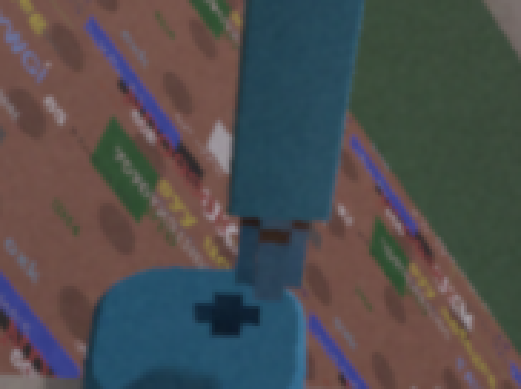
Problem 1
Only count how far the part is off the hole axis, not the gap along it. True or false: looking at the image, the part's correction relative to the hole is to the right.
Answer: False
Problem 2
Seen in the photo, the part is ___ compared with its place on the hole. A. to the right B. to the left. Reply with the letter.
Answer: A
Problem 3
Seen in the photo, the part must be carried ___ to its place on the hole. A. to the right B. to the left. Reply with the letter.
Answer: B
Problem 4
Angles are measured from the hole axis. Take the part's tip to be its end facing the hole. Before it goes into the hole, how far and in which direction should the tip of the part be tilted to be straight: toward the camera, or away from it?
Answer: 15° toward the camera
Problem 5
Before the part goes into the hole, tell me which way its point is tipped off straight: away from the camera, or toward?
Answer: Away
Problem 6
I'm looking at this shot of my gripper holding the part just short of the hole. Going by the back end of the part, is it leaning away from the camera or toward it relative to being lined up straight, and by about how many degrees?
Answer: Toward the camera, 15°
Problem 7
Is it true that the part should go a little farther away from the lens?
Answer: Yes
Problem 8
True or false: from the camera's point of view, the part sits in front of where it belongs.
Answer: True
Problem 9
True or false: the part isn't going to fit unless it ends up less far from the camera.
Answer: False
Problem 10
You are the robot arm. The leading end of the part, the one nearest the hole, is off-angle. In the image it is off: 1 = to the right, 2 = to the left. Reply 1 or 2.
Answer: 2
